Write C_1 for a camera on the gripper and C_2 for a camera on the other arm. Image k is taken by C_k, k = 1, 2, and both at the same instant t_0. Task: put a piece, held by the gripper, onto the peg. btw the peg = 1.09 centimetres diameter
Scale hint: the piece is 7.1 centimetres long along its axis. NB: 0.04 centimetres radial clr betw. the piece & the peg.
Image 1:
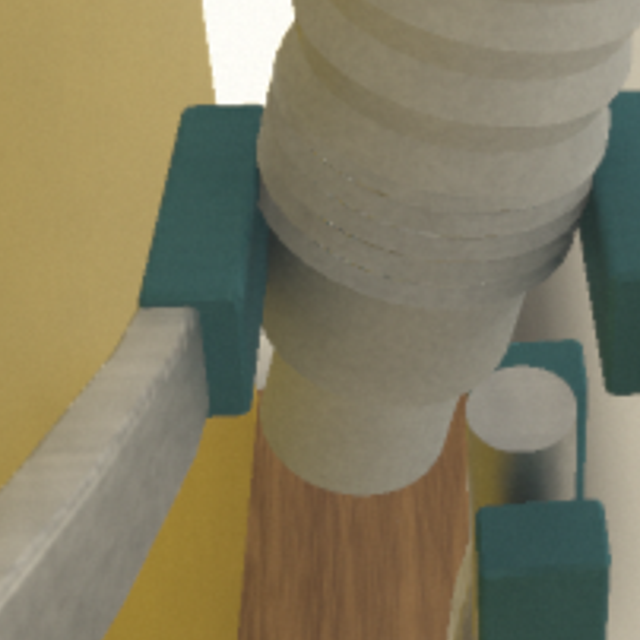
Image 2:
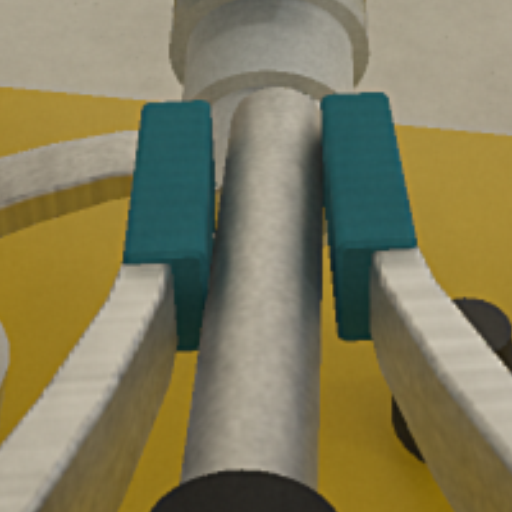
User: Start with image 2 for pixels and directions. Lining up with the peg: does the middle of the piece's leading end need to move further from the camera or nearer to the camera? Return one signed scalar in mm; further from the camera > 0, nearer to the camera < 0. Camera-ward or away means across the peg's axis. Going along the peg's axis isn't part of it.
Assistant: -16.2

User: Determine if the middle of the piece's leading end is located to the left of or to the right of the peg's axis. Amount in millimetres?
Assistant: 0.4 mm left

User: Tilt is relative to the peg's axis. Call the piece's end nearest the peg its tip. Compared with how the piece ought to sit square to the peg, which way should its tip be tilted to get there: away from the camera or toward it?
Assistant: Toward it

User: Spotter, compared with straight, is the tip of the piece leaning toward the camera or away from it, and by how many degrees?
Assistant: Away from the camera, 14°

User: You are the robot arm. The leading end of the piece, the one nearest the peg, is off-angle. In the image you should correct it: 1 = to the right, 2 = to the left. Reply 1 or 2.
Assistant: 2

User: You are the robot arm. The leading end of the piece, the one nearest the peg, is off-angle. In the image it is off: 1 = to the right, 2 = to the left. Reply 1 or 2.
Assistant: 1
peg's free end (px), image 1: (521,407)
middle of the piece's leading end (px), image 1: (353,418)
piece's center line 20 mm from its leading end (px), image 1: (396,264)
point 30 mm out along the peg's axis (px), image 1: (519,164)
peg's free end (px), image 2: (278,127)
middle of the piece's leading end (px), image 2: (266,225)
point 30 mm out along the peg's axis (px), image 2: (288,1)
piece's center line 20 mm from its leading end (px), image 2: (268,103)
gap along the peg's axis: 2.2 mm
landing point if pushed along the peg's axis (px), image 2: (265,237)
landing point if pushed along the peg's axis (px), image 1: (355,435)

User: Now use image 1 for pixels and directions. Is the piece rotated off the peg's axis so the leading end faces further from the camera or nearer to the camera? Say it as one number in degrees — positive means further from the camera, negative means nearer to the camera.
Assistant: +2

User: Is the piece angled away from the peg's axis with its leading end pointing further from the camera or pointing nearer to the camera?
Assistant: further

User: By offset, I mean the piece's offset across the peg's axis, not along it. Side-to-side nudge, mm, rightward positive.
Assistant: 16.1 mm

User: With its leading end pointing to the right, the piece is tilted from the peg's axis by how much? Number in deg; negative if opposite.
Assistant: -14

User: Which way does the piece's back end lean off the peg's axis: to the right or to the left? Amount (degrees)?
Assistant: 14 deg right
